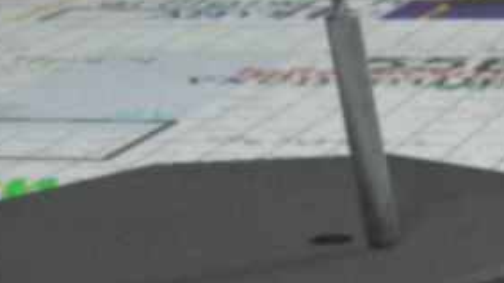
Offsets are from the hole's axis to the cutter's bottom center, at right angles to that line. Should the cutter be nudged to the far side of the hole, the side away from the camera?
Yes
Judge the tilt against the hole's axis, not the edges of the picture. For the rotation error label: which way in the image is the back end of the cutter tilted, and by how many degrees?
Left, 8°
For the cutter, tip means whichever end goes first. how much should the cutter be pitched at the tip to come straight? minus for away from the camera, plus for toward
+4°
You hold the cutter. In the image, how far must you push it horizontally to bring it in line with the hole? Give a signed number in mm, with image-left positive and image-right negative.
+6 mm
